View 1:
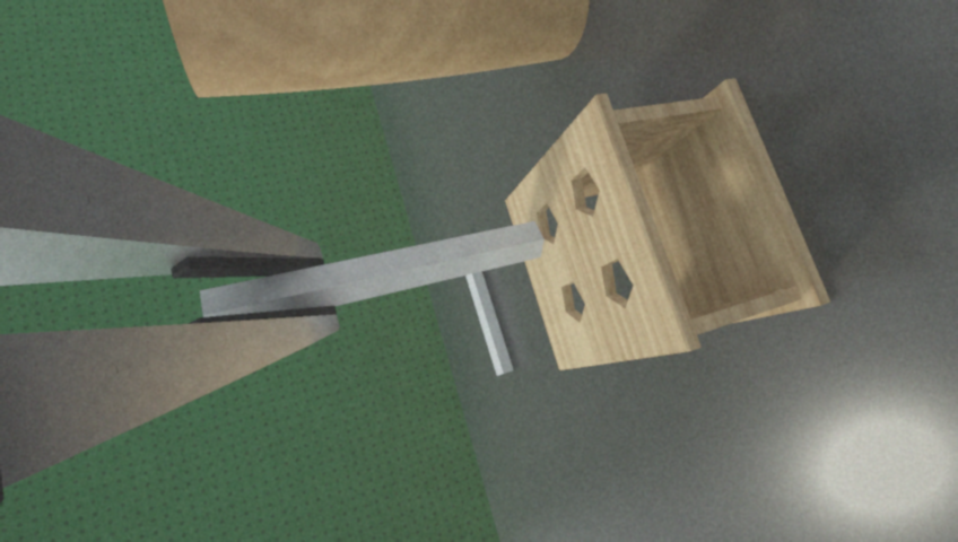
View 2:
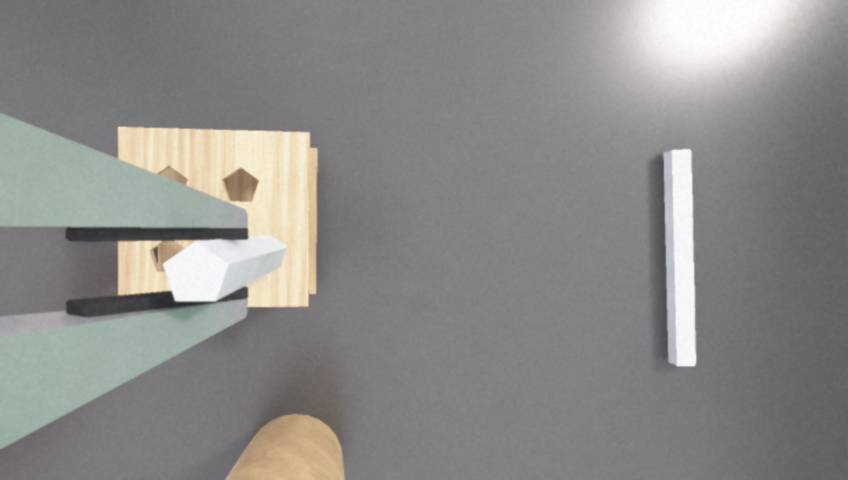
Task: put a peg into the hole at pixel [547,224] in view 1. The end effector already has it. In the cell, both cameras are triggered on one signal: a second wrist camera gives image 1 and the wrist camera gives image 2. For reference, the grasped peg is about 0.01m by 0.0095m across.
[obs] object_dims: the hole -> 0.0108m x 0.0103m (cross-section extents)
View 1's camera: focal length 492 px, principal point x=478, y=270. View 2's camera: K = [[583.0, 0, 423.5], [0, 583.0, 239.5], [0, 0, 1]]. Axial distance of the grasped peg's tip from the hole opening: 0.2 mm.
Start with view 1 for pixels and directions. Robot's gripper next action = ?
Move the peg 0.0032 m toward the top of the picture and 0.0082 m to the near side. Then guide it straight in.
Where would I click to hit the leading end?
x=534, y=239
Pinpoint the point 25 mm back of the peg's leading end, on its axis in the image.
x=449, y=258
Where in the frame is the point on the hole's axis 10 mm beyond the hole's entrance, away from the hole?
x=512, y=231
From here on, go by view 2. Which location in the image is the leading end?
x=270, y=252
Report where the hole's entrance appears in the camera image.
x=240, y=256
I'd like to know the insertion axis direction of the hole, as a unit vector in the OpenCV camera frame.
[-0.12, -0.02, 0.99]
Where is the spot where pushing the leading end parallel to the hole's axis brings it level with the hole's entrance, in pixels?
x=270, y=252
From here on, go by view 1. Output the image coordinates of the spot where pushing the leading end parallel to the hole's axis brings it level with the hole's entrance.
x=535, y=239
